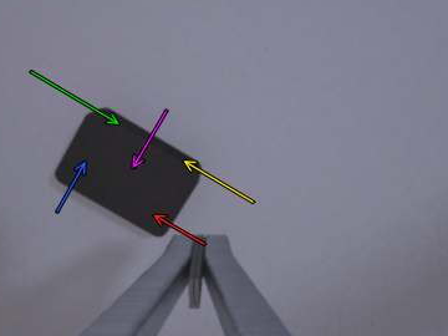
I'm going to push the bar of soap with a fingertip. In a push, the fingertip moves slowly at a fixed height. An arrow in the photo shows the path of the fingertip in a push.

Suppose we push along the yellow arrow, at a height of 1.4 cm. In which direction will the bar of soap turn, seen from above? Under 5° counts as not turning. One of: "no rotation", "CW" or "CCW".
CCW
